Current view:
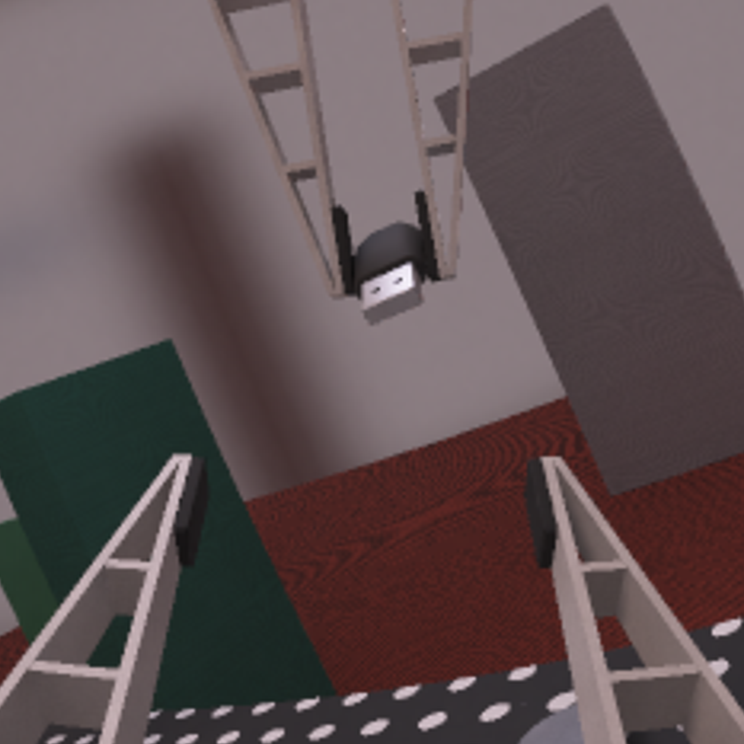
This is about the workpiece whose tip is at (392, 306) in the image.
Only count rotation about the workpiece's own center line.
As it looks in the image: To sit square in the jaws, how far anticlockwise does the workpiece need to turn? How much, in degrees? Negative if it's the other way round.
-15

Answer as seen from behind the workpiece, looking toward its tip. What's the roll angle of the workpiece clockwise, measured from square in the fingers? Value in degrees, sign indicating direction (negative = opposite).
15

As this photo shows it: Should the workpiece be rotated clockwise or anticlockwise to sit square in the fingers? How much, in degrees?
15 degrees clockwise

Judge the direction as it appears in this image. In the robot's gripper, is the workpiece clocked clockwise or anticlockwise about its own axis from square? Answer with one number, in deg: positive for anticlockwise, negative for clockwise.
15
